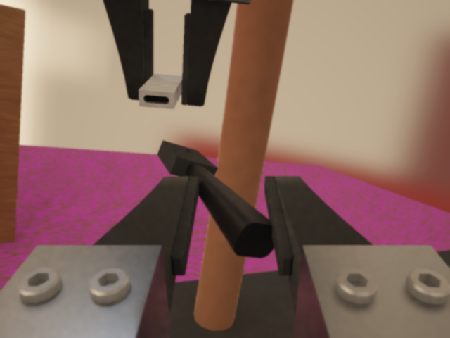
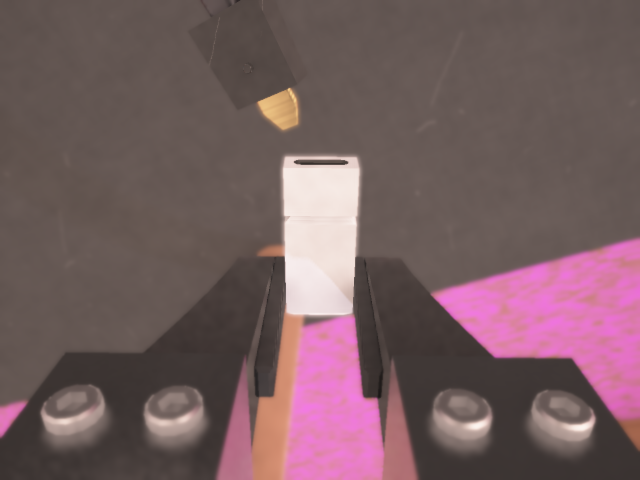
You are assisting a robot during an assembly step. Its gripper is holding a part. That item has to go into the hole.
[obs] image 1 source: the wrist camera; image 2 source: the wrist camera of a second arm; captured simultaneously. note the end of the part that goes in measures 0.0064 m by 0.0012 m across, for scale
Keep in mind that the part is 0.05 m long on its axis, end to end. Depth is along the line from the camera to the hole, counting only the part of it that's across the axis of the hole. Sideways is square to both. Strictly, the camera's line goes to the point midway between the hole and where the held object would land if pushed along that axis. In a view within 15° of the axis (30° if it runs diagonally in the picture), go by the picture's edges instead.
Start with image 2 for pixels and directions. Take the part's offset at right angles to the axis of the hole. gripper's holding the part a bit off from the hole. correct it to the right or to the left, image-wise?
to the right
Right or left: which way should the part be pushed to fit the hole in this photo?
It should be pushed to the right.
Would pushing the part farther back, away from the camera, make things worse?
Yes
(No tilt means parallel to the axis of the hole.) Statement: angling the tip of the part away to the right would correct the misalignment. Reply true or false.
false
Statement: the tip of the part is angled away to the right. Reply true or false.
true
